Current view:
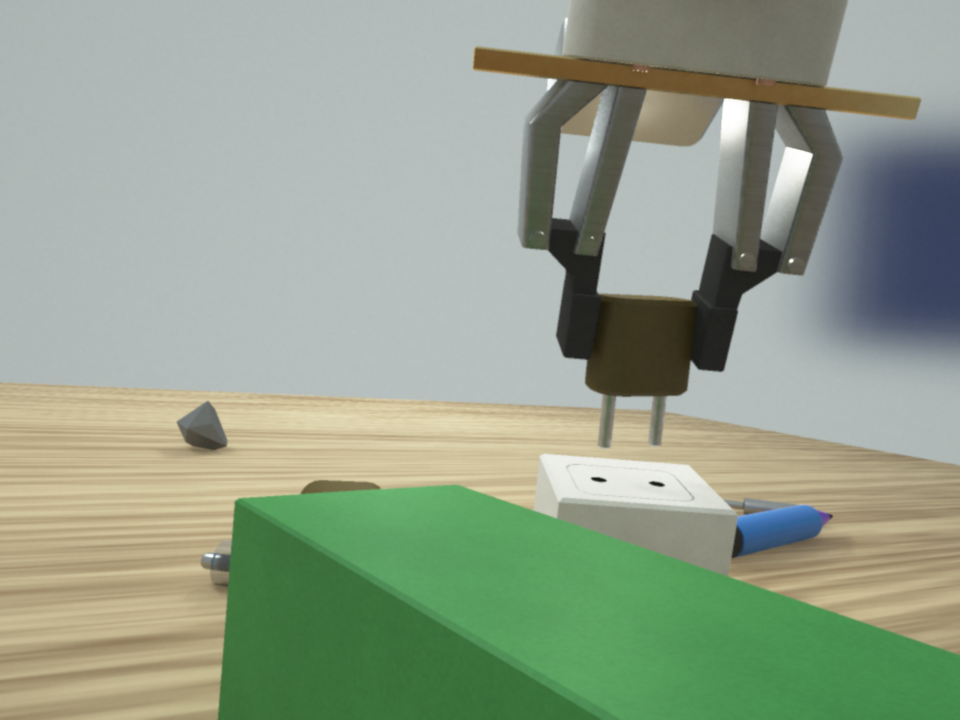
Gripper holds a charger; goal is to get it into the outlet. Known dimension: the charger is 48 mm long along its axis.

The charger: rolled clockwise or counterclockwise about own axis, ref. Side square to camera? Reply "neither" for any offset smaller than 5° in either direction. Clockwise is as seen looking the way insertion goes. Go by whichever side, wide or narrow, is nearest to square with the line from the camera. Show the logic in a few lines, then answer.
Across its tip, its midline runs from (598, 447) to (659, 445)
Square to the camera, that would run from (593, 441) to (666, 450)
So it's rolled about 34° counterclockwise
Answer: Counterclockwise
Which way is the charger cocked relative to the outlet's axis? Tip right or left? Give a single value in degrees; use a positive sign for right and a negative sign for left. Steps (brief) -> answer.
Tip at (629, 446)
30 mm back along its center line: (639, 354)
If it were straight, that would be at (641, 355)
The difference has a component of 2.4 px left
At about 3.22 px/mm, that's 2.4 / 3.22 = 0.7 mm
Its tail end leans asin(0.7 / 30) = 1° that way, so its tip points right
Answer: 1
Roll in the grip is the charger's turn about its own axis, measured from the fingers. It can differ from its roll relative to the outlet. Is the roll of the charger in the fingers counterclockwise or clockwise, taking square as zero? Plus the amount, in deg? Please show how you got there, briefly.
Across its tip, its midline runs from (598, 447) to (659, 445)
Square in the fingers, that would run from (594, 444) to (664, 448)
So it's rolled about 19° counterclockwise
Answer: Counterclockwise, 19°
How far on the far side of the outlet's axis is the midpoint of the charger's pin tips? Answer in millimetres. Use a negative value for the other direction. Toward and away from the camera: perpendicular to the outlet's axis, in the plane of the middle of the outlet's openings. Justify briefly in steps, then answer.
Tip at (629, 446), outlet at (627, 481)
Gap along the axis ≈ 10.6 mm
Pushed straight in, it lands at (625, 477)
Its miss has a component of 3.8 px farther from the camera
Scale that way ≈ 0.93 px/mm
Offset = 3.8 / 0.93 = 4.1 mm
Answer: 4.1
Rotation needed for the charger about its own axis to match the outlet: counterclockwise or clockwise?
Clockwise
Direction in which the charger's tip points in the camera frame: [-0.07, 0.98, 0.16]
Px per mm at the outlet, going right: 3.2
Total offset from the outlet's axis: 4.2 mm
